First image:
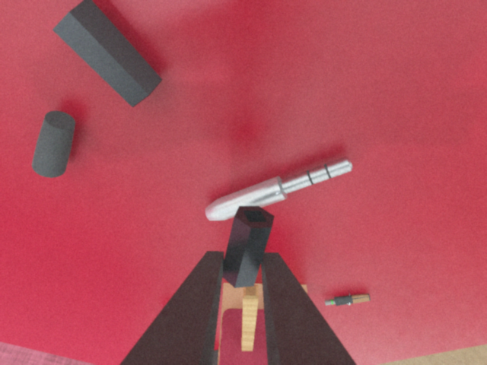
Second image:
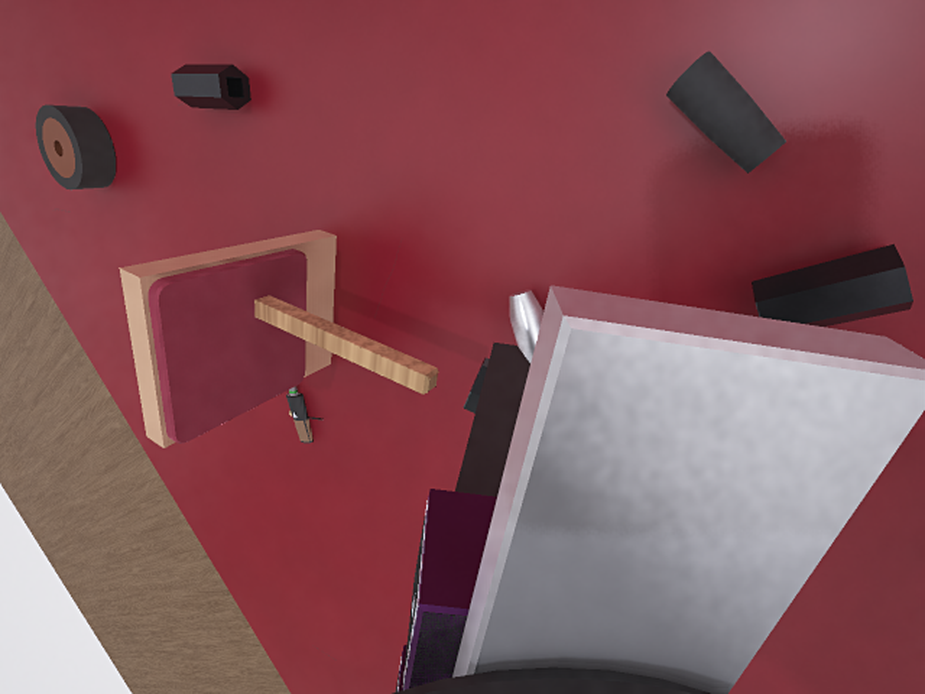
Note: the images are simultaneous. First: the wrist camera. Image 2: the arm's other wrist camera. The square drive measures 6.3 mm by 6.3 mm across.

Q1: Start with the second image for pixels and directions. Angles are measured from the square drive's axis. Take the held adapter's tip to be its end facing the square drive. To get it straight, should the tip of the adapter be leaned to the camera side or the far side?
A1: Lean it 20° to the far side.

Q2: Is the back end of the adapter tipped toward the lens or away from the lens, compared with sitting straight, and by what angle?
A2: Away from the lens, 20°

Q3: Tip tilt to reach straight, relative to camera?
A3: 20° away from the camera.

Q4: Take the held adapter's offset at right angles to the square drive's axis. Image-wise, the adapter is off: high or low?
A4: High

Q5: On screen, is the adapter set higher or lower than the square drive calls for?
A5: higher

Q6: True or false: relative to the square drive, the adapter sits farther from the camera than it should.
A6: False
